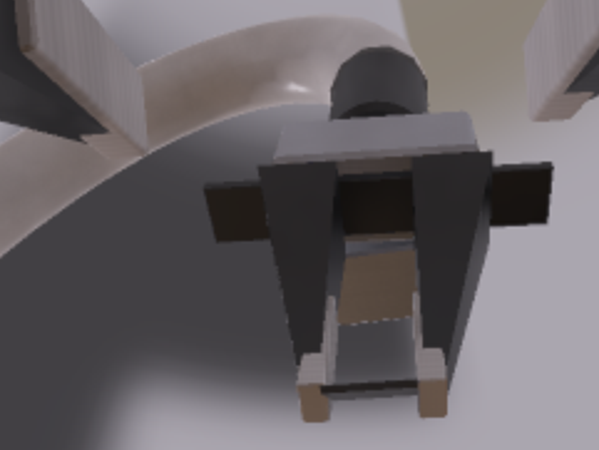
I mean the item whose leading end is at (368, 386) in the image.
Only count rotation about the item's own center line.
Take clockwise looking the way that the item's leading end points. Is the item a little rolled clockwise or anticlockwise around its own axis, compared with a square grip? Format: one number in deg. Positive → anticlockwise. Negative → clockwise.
-2
